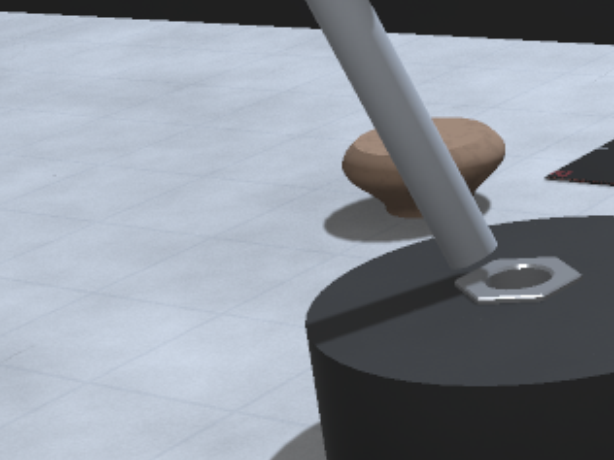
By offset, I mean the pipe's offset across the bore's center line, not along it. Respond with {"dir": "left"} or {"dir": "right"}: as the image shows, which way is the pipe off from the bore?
{"dir": "left"}
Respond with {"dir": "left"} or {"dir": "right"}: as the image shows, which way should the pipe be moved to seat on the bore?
{"dir": "right"}
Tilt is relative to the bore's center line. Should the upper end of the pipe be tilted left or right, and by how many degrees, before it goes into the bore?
Right, 20 degrees
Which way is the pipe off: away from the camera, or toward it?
away
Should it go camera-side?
Yes.
